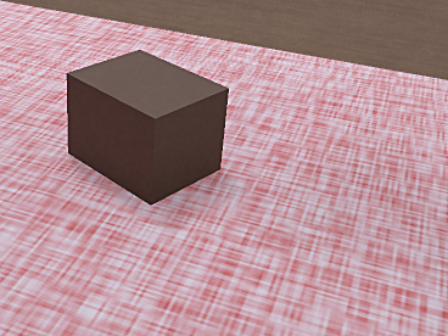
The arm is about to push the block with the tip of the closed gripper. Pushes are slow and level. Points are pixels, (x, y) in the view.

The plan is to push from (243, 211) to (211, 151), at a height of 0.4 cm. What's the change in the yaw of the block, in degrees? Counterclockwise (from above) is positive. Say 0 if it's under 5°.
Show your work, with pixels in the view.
In the view, it goes mostly up.
The center of mass is at (145, 122). Projected to the push's height, it's at (143, 153).
The push's line passes right of the center of mass.
Pushing up, right of the center of mass, turns it counterclockwise.
Answer: 25
